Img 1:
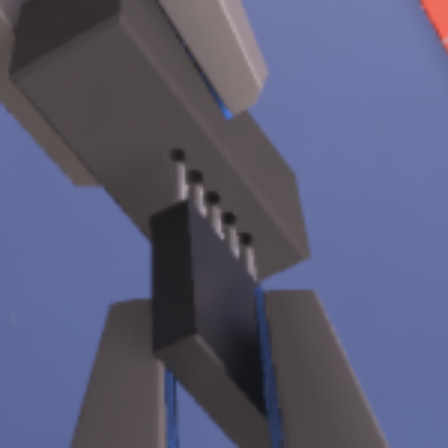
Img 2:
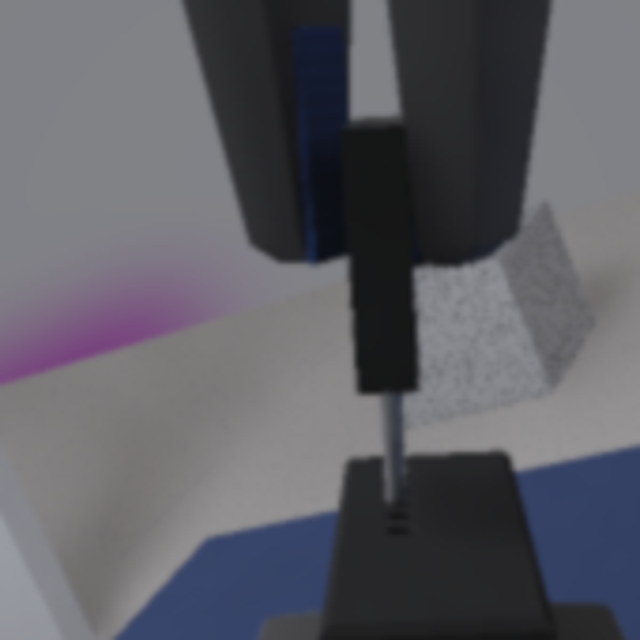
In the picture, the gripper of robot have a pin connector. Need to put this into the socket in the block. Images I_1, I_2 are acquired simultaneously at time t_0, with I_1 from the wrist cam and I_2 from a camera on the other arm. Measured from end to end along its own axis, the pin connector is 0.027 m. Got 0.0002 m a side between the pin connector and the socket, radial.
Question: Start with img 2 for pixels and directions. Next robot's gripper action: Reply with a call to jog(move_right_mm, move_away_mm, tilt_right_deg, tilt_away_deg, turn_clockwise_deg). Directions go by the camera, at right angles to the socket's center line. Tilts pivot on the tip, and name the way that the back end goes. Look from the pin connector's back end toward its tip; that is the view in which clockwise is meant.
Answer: jog(0.2, 0.0, 0, 0, 0)
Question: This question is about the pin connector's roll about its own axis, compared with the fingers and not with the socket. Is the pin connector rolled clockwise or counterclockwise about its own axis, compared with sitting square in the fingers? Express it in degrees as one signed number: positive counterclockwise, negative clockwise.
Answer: +28
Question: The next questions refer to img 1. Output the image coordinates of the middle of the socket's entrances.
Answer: (210, 199)
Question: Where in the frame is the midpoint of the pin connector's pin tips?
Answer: (213, 211)
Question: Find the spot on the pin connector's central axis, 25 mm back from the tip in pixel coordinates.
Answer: (229, 391)
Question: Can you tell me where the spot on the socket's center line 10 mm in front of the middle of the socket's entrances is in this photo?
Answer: (215, 261)
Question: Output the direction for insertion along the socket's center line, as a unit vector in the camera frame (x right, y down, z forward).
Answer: [0.03, -0.49, 0.87]
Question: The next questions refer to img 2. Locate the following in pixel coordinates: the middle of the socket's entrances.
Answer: (400, 501)
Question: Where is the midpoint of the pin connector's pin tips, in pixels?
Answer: (396, 473)
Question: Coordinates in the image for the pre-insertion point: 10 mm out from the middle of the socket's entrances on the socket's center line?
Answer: (393, 374)
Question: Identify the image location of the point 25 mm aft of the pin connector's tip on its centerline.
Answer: (376, 148)
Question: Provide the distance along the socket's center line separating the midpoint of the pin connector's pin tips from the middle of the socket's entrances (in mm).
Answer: 2.2 mm
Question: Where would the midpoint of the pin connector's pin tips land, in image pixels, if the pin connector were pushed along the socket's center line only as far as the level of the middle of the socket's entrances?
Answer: (398, 501)
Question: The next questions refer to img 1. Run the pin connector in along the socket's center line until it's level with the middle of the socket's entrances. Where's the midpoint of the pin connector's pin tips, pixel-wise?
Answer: (211, 198)
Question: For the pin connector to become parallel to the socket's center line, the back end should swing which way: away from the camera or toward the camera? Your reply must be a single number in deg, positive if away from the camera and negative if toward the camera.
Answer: 0
